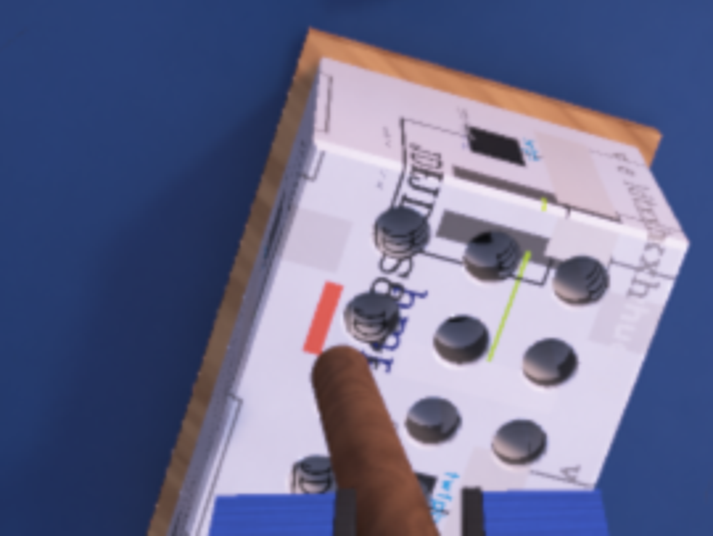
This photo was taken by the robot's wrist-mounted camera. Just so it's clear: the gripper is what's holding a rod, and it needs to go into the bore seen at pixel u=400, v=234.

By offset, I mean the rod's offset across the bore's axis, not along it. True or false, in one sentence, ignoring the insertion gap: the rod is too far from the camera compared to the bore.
True, it is too far from the camera.
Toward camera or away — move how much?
11.3 mm toward the camera.
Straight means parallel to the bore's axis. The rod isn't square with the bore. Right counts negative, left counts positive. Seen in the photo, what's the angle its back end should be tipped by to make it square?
6.8°
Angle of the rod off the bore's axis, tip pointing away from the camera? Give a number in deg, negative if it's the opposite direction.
+16.2
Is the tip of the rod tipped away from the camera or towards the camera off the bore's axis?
away
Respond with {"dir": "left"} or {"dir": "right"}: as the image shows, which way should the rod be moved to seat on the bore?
{"dir": "right"}
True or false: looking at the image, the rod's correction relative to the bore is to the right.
True
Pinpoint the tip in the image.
[340, 374]
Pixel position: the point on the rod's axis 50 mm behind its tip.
[385, 509]
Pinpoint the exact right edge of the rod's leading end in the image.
[369, 372]
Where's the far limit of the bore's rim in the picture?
[400, 260]
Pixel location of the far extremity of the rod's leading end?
[341, 404]
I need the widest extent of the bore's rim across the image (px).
58 px
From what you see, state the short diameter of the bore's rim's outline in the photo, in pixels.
53 px
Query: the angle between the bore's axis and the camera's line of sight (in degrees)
26.6°
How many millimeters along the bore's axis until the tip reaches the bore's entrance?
20.9 mm
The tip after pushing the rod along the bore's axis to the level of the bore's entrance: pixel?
[342, 300]
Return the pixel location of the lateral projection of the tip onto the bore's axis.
[404, 301]
